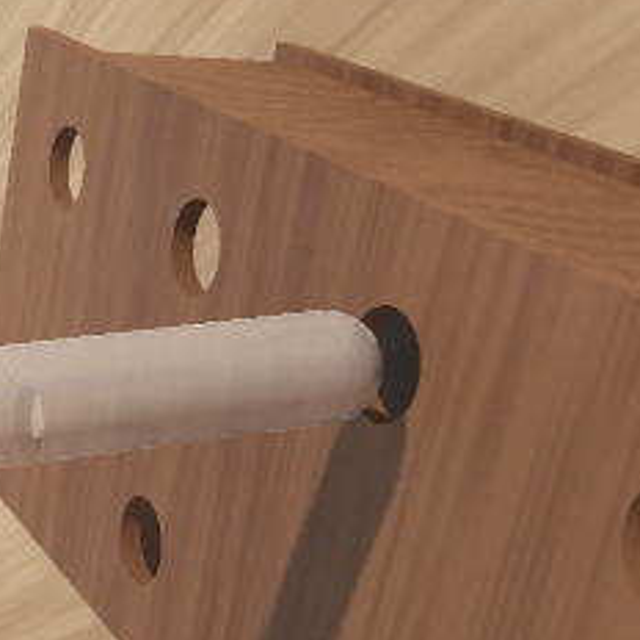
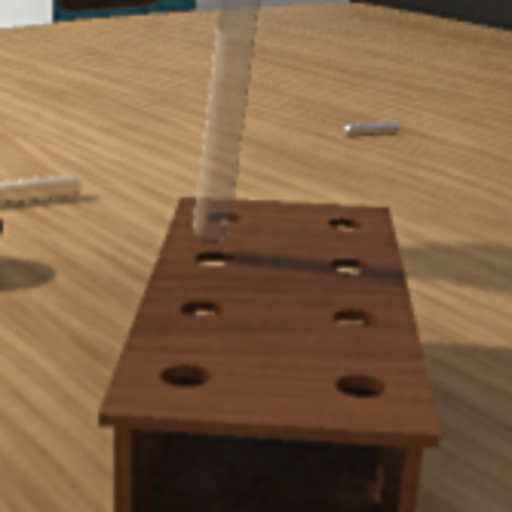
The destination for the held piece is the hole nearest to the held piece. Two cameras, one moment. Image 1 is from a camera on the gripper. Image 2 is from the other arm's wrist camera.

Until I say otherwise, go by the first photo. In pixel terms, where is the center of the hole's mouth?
[382, 364]

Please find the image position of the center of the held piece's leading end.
[372, 361]

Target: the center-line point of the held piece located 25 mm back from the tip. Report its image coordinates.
[76, 397]

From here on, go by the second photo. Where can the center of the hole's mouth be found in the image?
[213, 258]

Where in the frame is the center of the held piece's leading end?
[209, 242]

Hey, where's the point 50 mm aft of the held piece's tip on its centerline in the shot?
[235, 35]

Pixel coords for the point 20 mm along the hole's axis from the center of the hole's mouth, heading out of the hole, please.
[215, 176]

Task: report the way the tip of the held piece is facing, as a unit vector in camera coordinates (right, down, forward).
[-0.08, 0.89, 0.45]

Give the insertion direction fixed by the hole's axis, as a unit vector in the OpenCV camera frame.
[0.02, 0.91, 0.42]

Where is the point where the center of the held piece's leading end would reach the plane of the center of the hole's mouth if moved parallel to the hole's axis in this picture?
[209, 254]

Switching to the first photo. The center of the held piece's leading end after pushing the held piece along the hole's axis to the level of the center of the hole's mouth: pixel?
[405, 361]

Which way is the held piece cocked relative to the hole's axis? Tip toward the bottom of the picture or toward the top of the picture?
Up

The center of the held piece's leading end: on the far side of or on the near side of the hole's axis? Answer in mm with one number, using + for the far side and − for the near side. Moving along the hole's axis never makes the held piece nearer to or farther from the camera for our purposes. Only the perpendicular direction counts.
-3.0

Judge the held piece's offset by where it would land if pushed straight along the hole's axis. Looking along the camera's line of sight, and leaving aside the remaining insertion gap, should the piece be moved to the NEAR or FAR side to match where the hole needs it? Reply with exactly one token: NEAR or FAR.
FAR

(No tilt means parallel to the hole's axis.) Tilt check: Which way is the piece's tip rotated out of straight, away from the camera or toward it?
The tip is rotated 3° toward the camera.

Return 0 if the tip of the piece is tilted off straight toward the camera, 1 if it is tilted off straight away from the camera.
0

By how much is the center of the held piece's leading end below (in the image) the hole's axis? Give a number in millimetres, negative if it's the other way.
-0.3
